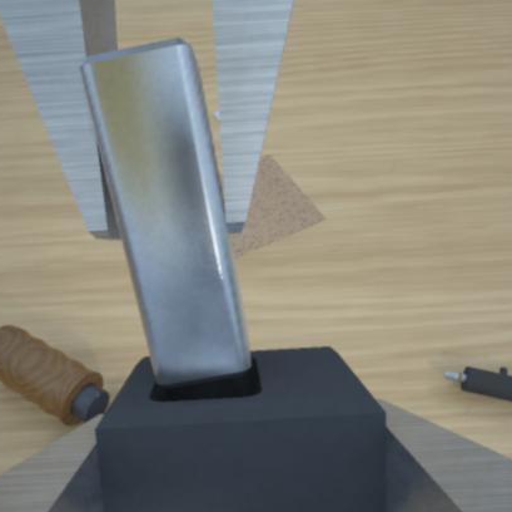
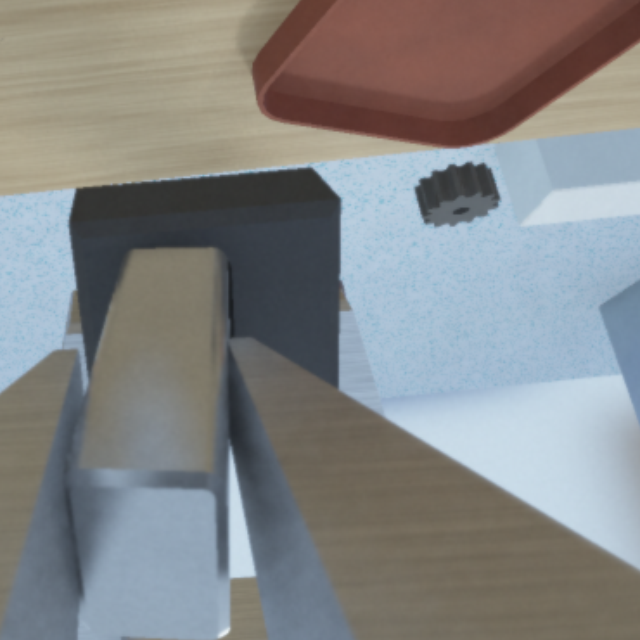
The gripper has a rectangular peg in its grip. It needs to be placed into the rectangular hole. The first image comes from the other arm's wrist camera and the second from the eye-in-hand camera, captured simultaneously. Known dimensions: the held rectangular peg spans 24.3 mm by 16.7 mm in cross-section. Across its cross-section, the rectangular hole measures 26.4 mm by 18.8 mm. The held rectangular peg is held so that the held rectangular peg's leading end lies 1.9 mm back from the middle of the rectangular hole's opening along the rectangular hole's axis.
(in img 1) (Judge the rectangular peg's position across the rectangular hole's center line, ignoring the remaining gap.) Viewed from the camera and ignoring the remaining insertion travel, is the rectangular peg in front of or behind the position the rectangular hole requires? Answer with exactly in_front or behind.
behind

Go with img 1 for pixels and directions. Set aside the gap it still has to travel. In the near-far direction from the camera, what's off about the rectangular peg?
It's too far from the camera.

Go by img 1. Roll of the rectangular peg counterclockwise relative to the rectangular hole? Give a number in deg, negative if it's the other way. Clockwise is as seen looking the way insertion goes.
-1

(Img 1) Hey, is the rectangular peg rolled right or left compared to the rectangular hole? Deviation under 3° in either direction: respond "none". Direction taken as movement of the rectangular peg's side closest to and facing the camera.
none

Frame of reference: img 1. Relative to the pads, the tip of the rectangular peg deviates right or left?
Right

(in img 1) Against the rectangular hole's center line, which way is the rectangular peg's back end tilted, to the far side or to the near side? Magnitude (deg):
Near side, 4°

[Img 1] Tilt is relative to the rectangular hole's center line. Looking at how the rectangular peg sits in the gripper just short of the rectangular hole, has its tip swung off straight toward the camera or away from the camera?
Its tip has swung 4° away from the camera.

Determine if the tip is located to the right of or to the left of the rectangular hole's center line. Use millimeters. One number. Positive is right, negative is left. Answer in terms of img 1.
0.2

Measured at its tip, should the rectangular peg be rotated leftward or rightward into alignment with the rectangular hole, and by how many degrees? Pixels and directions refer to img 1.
Leftward, 8°
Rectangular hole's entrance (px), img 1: [207, 376]
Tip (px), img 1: [207, 360]
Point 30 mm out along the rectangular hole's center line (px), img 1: [196, 208]
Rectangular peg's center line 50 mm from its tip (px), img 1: [147, 76]
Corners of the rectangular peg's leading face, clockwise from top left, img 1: [177, 348], [243, 337], [245, 374], [163, 389]
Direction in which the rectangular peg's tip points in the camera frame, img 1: [0.18, 0.94, 0.29]
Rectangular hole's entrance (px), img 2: [178, 327]
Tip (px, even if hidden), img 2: [177, 311]
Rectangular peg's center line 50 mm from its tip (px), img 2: [149, 550]
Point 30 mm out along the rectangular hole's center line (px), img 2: [193, 429]
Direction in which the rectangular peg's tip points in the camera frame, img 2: [0.11, -0.45, 0.89]
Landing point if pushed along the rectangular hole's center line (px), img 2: [177, 306]
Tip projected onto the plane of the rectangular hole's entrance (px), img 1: [208, 370]

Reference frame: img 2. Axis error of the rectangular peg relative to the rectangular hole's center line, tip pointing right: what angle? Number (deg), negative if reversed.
8

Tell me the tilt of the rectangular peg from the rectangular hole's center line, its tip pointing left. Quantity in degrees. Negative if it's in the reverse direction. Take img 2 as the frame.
-8

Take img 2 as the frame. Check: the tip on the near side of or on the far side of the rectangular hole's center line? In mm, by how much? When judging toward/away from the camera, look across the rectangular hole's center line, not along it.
Near side, 4.0 mm

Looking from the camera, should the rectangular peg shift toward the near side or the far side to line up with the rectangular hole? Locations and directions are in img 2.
Far side
